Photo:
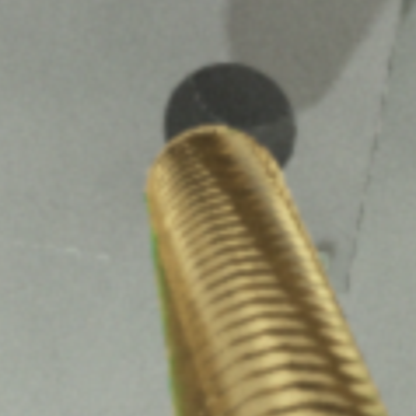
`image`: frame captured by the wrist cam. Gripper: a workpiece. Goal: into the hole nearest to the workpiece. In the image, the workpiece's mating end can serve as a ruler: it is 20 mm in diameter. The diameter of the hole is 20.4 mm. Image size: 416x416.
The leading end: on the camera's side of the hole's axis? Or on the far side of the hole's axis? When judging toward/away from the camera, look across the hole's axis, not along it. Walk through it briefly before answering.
Leading end at (213, 188), hole at (230, 130)
Gap along the axis ≈ 11.4 mm
Pushed straight in, it lands at (220, 166)
Its miss has a component of 38.1 px away from the camera
Scale that way ≈ 6.28 px/mm
Offset = 38.1 / 6.28 = 6.1 mm
Answer: Far side

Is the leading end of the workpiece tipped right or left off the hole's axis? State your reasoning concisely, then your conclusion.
Leading end at (213, 188)
50 mm back along its center line: (258, 345)
If it were straight, that would be at (172, 330)
The difference has a component of 87.0 px right
At about 9.46 px/mm, that's 87.0 / 9.46 = 9.2 mm
Its back end leans asin(9.2 / 50) = 11° that way, so its leading end points left
Answer: Left
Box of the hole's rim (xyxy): [162, 62, 296, 194]
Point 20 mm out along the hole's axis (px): (219, 166)
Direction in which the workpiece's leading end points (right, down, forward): [-0.23, -0.47, 0.86]
